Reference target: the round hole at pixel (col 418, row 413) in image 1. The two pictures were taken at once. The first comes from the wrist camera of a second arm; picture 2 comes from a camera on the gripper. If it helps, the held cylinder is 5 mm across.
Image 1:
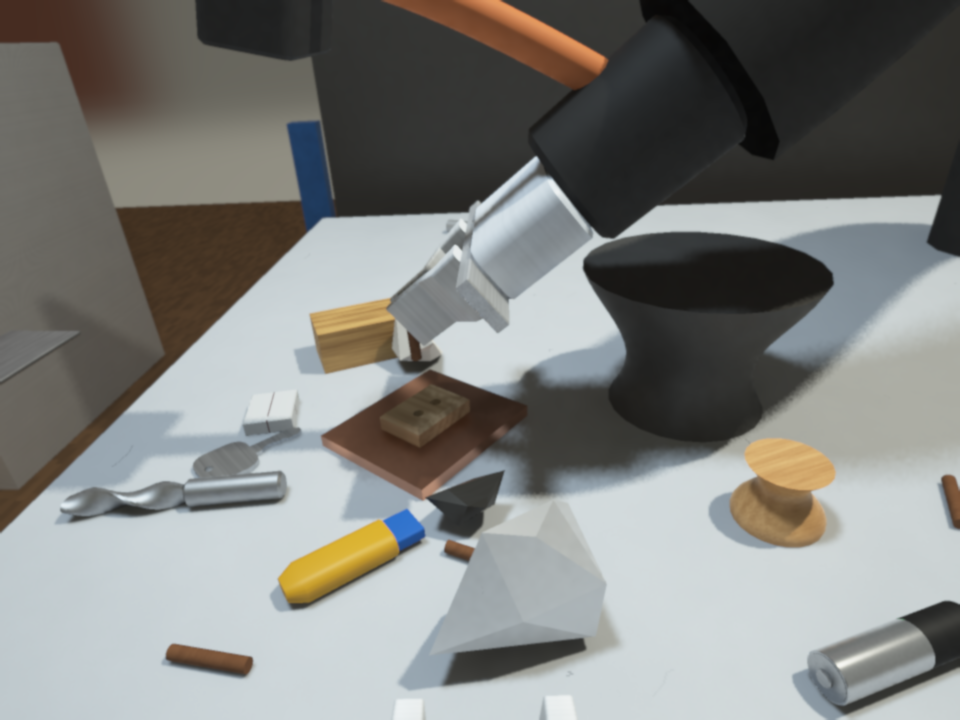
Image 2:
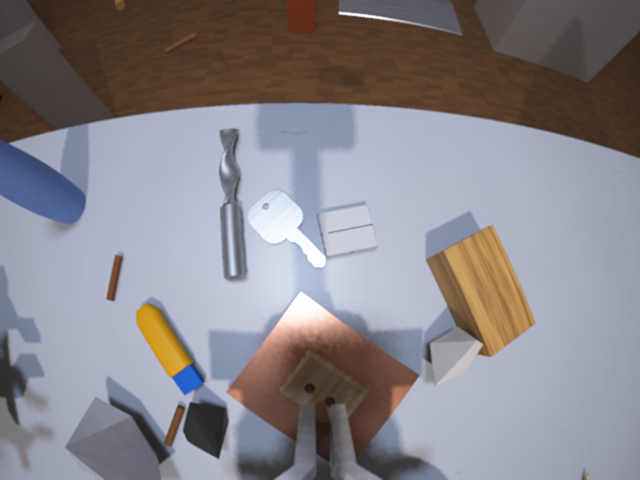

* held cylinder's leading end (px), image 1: (416, 358)
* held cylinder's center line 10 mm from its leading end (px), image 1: (413, 338)
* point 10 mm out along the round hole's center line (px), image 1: (416, 395)
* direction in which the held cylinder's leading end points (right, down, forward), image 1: [0.09, 0.88, 0.47]
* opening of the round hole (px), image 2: (310, 388)
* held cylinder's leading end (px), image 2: (320, 407)
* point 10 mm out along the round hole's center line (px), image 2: (310, 393)
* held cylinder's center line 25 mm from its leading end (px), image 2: (323, 426)
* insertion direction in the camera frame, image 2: [-0.03, 0.22, 0.97]
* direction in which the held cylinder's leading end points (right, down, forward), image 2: [-0.03, 0.26, 0.96]
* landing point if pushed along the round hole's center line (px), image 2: (318, 390)
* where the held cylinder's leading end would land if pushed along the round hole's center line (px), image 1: (422, 408)
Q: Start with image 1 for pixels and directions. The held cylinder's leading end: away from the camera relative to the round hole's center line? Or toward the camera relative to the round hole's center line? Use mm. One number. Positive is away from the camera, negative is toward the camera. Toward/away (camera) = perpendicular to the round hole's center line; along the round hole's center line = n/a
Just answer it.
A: +3.8
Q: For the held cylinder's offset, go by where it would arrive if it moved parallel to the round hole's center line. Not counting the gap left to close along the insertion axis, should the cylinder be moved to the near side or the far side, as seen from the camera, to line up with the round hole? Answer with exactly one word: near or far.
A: near
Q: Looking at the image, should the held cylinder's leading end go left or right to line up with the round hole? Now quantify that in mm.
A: left, 1.9 mm
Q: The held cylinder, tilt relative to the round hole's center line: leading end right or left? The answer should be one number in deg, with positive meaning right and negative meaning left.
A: +2
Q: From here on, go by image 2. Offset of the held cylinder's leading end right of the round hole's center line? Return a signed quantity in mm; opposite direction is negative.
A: +4.1
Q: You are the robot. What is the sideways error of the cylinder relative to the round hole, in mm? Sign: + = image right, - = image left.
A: +4.1 mm
